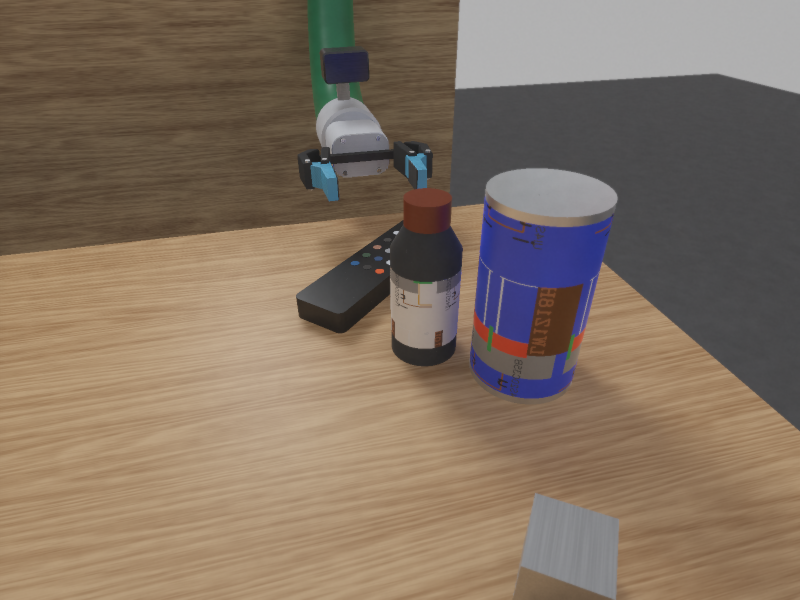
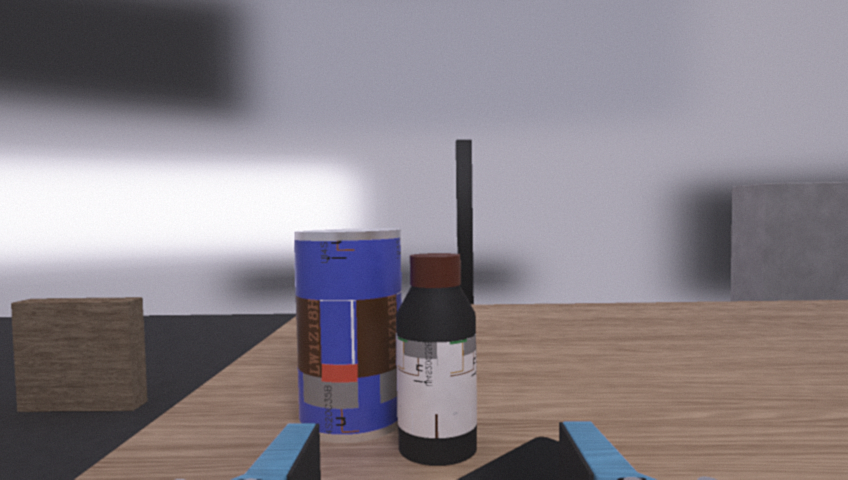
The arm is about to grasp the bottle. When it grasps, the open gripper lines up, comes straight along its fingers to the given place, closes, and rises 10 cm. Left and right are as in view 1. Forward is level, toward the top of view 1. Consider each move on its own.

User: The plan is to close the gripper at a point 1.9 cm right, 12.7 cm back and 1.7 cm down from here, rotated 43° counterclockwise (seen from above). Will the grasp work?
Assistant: No

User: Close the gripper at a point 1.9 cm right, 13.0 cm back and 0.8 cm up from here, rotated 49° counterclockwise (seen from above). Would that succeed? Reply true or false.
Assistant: false

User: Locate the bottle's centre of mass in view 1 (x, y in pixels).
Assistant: [425, 287]

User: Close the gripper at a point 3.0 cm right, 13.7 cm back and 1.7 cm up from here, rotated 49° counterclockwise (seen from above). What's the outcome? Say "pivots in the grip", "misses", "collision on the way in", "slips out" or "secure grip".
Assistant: secure grip

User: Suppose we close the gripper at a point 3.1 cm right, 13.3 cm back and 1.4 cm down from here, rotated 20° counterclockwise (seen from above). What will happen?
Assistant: It's held firmly, and lifts cleanly.
